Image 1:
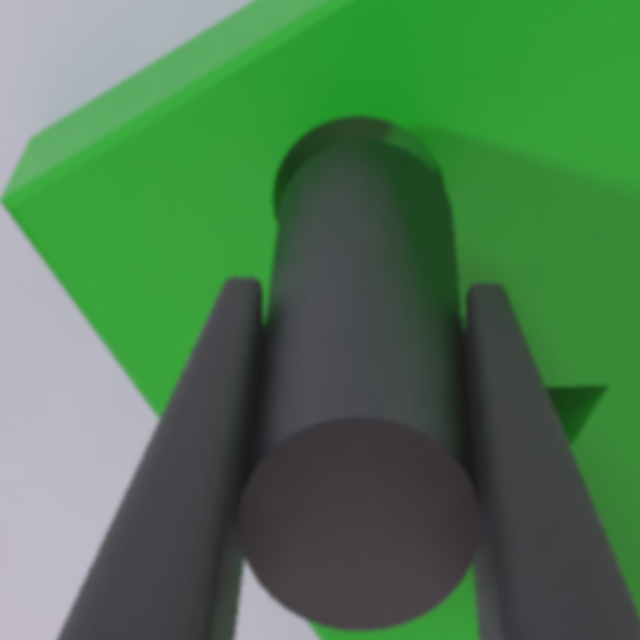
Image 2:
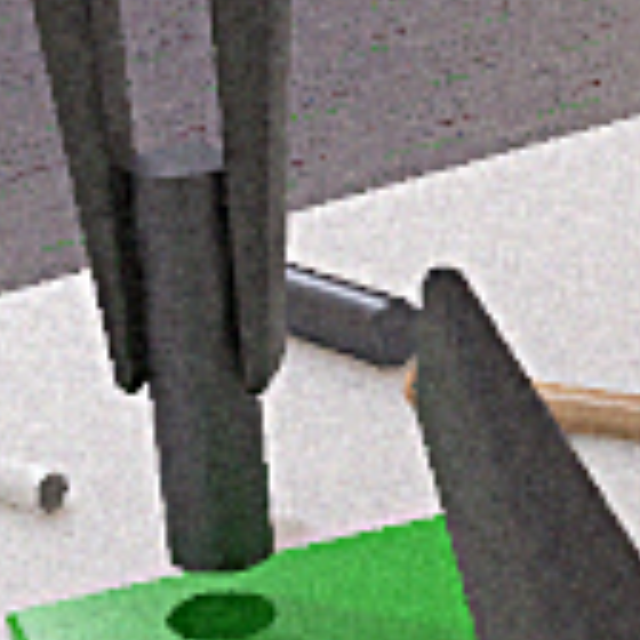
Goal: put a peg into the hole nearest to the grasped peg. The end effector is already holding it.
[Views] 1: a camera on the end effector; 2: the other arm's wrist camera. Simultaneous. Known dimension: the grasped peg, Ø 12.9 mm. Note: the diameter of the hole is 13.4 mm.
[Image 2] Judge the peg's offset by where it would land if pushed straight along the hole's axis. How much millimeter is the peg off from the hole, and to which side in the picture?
0.8 mm to the right

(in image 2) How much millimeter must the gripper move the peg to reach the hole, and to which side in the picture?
0.8 mm to the left

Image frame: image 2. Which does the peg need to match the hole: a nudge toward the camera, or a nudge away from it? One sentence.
It needs a nudge toward the camera.

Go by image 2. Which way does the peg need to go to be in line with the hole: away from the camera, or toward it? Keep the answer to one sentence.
It needs to go toward the camera.

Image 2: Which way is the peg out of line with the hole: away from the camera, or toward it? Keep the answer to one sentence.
It is out of line away from the camera.
